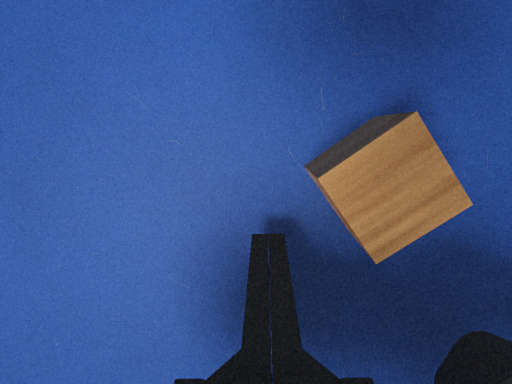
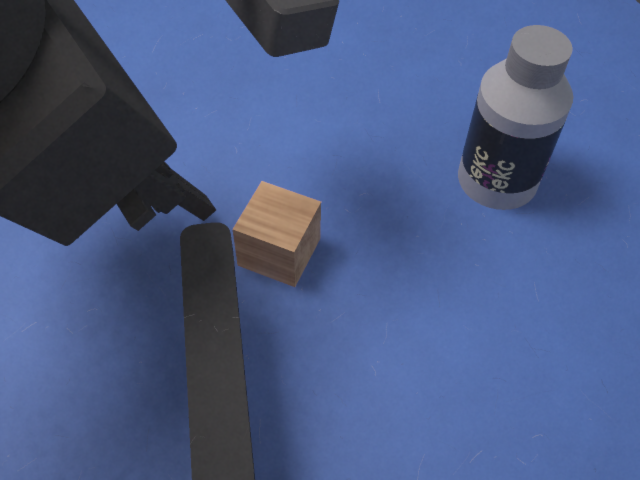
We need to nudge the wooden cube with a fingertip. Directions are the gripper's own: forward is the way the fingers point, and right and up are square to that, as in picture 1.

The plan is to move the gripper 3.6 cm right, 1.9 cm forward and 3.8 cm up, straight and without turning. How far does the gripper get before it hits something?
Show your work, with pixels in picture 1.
Path of the gripper's tip: [268, 242] to [366, 126]
Height above the table: 1.3 cm to 1.3 cm
After 2.2 cm, a finger hits the wooden cube at [322, 188].
Answer: About 2.2 cm
